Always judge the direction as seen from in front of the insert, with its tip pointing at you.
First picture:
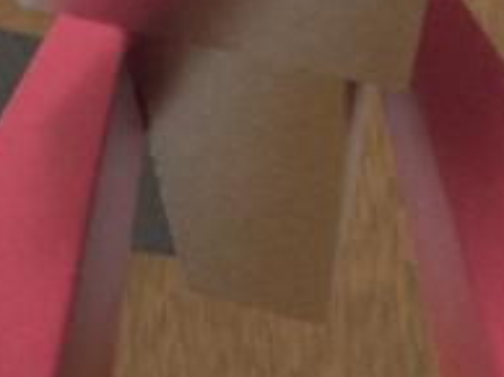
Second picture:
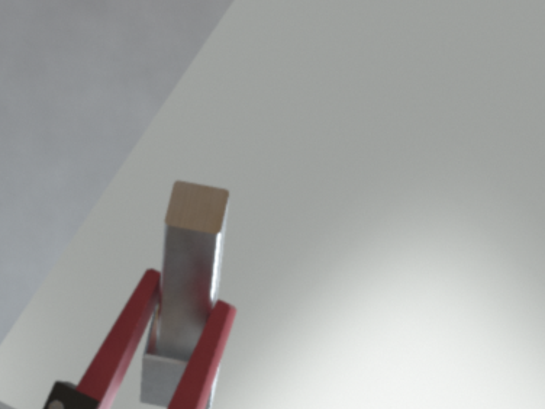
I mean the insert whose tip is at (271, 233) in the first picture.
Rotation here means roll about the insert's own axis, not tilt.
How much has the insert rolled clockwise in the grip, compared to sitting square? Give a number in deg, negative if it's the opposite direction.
-17
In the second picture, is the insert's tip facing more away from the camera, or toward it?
toward
